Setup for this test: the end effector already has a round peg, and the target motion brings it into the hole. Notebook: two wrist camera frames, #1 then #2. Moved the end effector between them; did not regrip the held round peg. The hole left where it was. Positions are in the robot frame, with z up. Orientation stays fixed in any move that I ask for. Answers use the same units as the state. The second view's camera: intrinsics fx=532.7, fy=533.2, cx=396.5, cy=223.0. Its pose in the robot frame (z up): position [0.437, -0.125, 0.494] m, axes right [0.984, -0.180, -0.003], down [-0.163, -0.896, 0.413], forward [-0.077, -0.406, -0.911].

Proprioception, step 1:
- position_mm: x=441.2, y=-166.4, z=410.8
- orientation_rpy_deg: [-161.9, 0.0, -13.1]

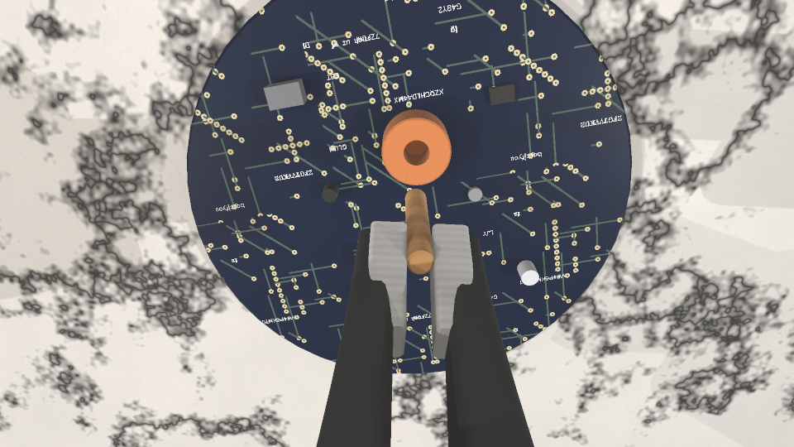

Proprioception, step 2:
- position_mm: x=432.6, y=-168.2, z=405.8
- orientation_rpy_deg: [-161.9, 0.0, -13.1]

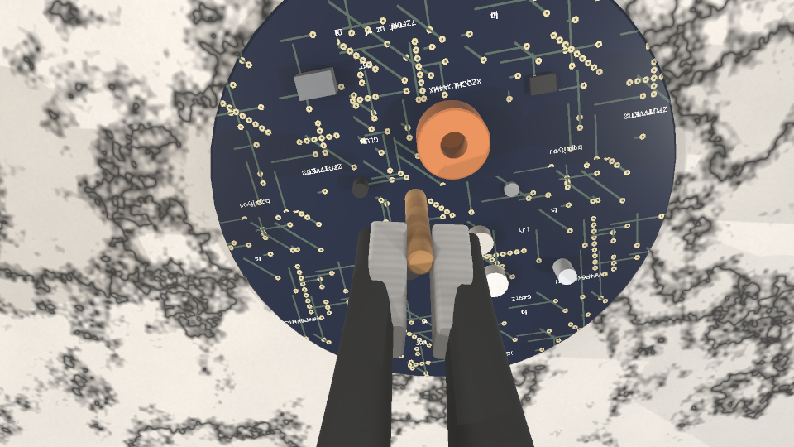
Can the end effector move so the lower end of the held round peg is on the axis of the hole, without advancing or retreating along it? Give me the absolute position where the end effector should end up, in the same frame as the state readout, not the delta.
x=442.8, y=-160.2, z=405.8
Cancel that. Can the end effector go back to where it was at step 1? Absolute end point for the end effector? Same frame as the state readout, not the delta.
x=441.2, y=-166.4, z=410.8
